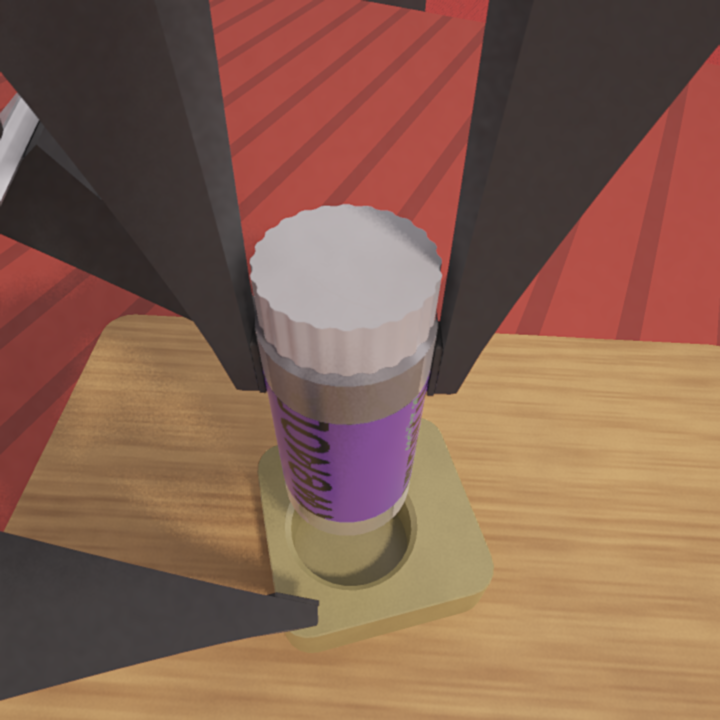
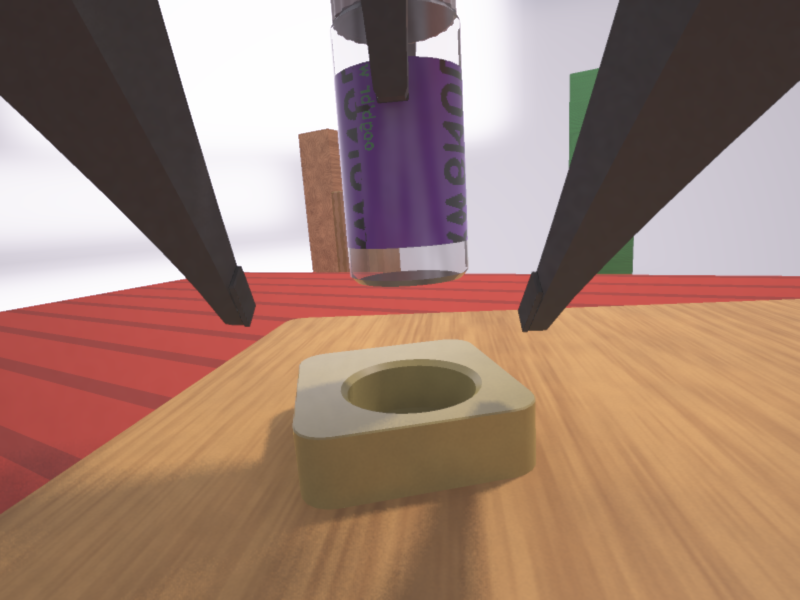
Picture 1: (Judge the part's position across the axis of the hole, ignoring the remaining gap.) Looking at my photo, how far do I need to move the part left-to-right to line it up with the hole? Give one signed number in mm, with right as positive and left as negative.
+1.3 mm

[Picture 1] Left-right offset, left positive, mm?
1.3 mm

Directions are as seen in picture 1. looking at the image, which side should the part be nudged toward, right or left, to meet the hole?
right

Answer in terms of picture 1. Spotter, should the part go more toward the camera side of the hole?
No

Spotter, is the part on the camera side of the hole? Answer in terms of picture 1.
Yes

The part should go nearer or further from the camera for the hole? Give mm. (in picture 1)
Further, 1.8 mm.
